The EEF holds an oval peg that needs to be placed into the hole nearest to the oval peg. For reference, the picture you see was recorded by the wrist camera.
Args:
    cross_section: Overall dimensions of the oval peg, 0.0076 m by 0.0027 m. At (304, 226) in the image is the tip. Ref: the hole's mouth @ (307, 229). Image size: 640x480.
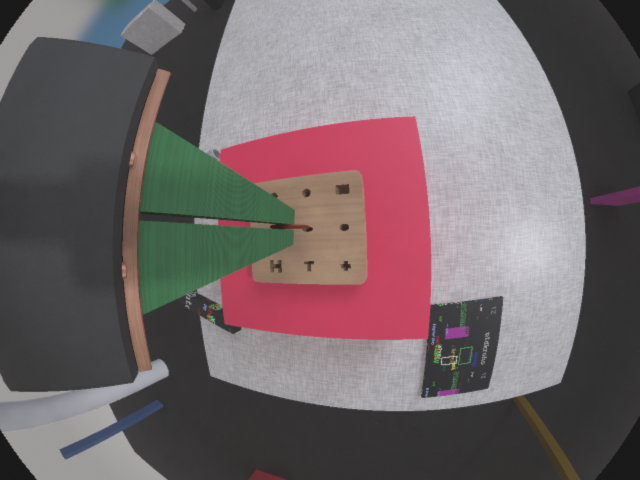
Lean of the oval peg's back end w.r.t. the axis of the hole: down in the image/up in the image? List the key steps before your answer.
Tip at (304, 226)
30 mm back along its center line: (284, 226)
If it were straight, that would be at (285, 223)
The difference has a component of 3.2 px down in the image
At about 1.85 px/mm, that's 3.2 / 1.85 = 1.7 mm
Its back end leans asin(1.7 / 30) = 3° that way, so its tip points up in the image
Answer: Down

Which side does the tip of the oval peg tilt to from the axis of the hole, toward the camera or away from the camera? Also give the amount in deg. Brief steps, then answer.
Tip at (304, 226)
30 mm back along its center line: (284, 226)
If it were straight, that would be at (285, 223)
The difference has a component of 0.6 px away from the camera
At about 1.67 px/mm, that's 0.6 / 1.67 = 0.4 mm
Its back end leans asin(0.4 / 30) = 1° that way, so its tip points toward the camera
Answer: Toward, 1 degree

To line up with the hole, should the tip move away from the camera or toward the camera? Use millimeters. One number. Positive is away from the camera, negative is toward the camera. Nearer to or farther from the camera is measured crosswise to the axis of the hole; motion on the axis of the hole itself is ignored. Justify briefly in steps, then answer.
Tip at (304, 226), hole at (307, 229)
Gap along the axis ≈ 19.2 mm
Pushed straight in, it lands at (313, 228)
Its miss has a component of 5.3 px toward the camera
Scale that way ≈ 1.27 px/mm
Offset = 5.3 / 1.27 = 4.2 mm
Answer: +4.2

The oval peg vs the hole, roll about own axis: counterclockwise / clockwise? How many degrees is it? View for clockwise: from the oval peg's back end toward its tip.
Clockwise, 5 degrees
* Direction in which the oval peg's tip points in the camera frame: [0.31, -0.05, 0.95]
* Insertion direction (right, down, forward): [0.29, 0.01, 0.96]
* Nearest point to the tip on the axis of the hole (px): (298, 228)
